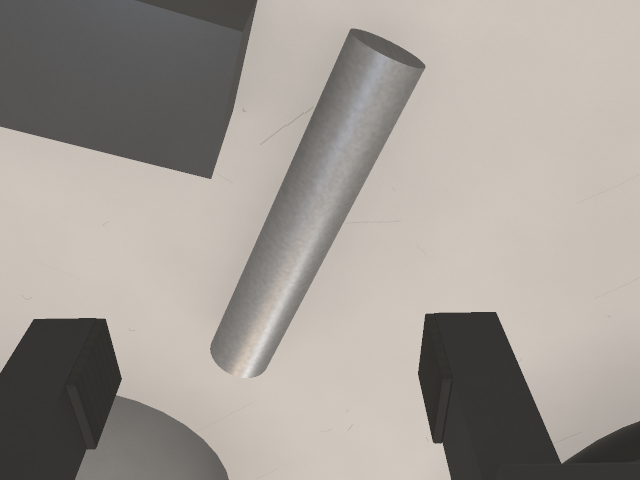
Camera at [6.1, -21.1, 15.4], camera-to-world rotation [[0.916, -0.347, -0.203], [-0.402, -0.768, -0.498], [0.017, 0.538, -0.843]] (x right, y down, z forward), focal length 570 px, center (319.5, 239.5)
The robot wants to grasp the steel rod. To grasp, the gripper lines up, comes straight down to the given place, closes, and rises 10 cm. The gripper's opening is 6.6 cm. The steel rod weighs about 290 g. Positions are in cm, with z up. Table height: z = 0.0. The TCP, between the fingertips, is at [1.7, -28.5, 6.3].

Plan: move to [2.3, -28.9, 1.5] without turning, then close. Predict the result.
It slips out of the fingers as they lift.

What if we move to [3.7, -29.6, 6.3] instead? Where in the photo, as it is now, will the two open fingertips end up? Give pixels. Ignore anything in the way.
[220, 356] and [521, 351]

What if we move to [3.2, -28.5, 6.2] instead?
[175, 324] and [487, 319]
